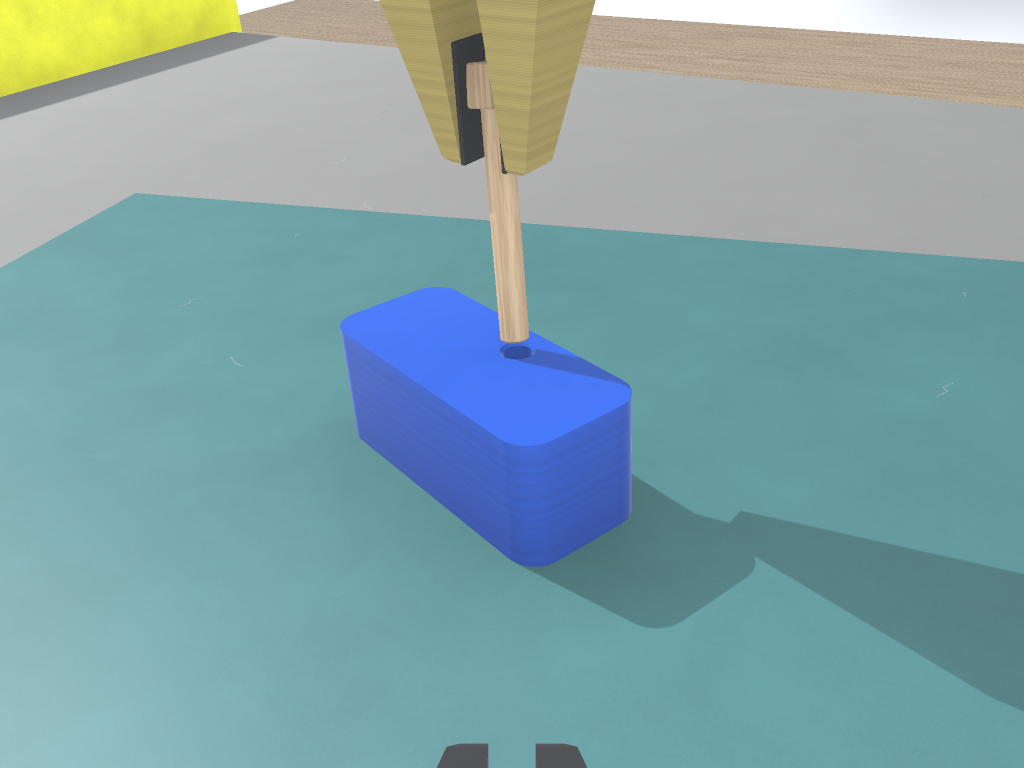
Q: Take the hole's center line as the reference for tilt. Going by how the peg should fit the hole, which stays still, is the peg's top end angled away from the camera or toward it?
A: The top end is angled 11.4 degrees away from the camera.
